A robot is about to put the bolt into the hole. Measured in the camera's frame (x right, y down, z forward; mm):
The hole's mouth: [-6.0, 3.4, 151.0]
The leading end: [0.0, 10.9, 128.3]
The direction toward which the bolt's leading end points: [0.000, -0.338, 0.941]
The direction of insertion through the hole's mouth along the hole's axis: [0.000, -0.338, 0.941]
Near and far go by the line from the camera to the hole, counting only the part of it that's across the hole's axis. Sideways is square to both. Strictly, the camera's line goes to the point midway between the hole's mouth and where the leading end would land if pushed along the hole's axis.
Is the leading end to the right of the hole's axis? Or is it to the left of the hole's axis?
right

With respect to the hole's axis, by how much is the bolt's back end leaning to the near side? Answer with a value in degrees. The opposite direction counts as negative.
0

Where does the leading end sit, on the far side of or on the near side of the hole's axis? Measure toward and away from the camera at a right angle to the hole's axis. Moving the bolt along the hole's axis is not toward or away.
near side
